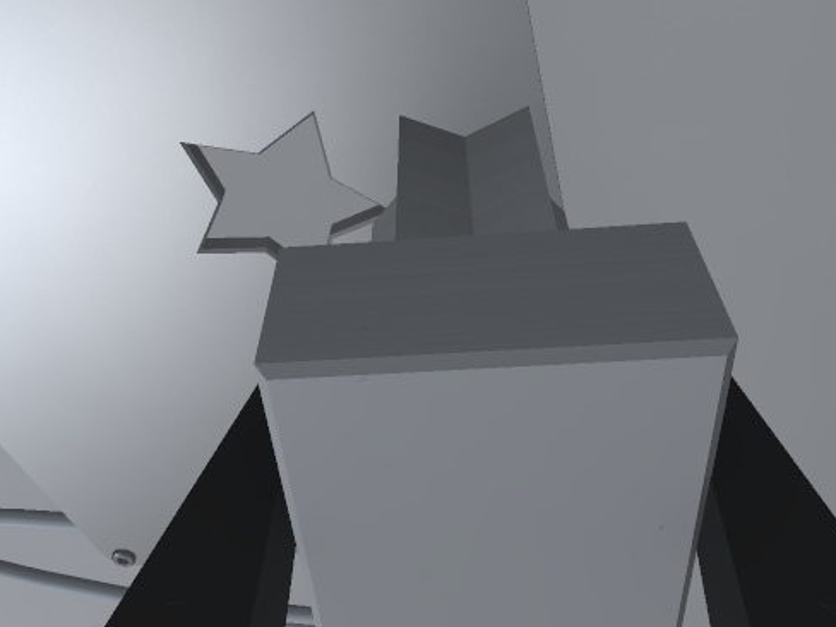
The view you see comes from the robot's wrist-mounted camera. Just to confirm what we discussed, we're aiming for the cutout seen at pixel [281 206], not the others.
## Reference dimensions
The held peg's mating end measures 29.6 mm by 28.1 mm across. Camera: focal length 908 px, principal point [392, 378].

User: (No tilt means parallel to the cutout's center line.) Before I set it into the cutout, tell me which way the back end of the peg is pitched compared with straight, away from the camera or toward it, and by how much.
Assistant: Toward the camera by 7°
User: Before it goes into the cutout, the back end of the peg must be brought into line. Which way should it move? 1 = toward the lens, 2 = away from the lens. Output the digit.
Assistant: 2
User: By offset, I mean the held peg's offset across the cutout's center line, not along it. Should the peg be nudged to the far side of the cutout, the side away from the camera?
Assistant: Yes
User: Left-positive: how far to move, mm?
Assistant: 28.3 mm
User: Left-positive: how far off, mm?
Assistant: -28.3 mm
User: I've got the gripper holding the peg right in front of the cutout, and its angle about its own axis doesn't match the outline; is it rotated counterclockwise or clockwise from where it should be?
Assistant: It's rotated 11° clockwise from where it should be.
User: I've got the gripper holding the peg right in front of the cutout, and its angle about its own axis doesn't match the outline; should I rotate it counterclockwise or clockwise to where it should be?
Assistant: Rotate it 11° counterclockwise.
